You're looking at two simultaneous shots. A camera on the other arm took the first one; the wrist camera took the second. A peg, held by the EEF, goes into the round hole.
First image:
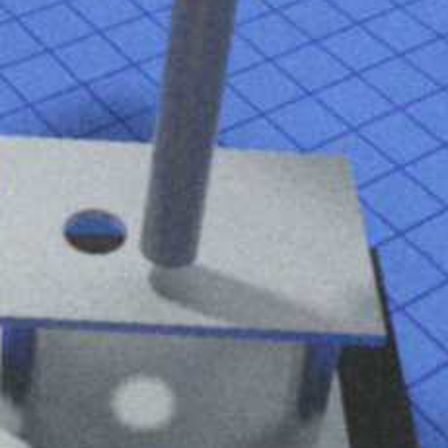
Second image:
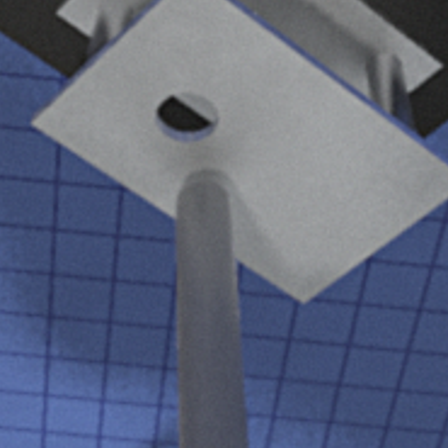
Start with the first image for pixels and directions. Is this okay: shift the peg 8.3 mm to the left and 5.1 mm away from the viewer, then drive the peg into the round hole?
No. Swing the peg's back end 4 degrees toward the viewer, pivoting on its tip. Then make that move, and slide it straight in.
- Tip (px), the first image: (168, 248)
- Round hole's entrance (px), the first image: (95, 231)
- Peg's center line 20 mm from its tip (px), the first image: (191, 97)
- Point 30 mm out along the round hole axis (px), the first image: (115, 17)
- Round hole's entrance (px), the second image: (186, 117)
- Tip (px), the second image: (203, 203)
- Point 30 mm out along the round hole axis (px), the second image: (174, 328)
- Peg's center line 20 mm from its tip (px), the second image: (209, 338)
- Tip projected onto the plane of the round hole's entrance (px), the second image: (204, 180)
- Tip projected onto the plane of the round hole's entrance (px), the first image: (165, 273)
